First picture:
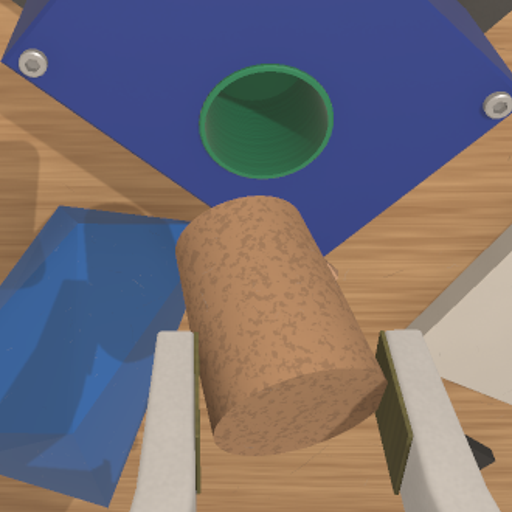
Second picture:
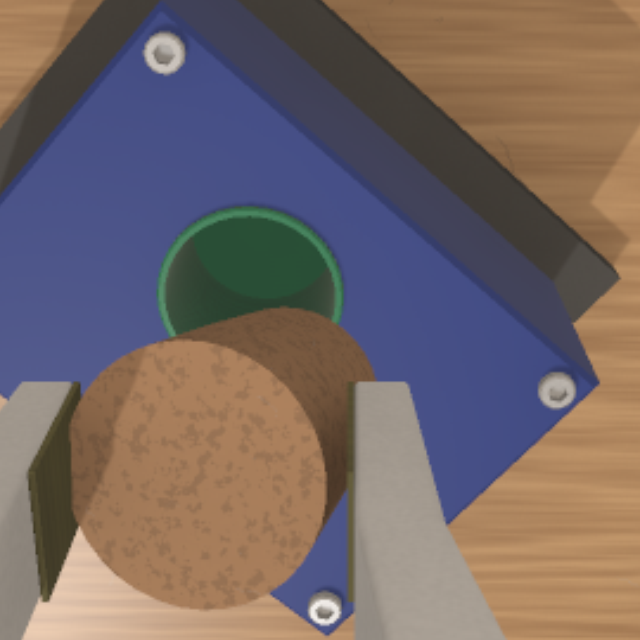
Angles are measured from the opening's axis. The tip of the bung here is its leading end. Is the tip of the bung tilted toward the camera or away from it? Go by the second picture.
away

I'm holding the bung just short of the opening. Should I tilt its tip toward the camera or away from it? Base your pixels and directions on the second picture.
Toward the camera.

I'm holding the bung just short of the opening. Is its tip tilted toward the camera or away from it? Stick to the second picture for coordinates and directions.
Away from the camera.

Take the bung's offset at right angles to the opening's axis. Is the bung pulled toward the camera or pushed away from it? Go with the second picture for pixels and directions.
pulled

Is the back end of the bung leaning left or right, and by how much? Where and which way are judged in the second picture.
Left, 15.4°

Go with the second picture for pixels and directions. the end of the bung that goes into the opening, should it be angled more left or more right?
left

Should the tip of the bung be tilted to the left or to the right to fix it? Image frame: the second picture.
The tip should be tilted to the left.

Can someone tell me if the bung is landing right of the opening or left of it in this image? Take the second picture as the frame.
It's landing right of it.

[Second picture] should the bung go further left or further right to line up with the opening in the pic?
further left
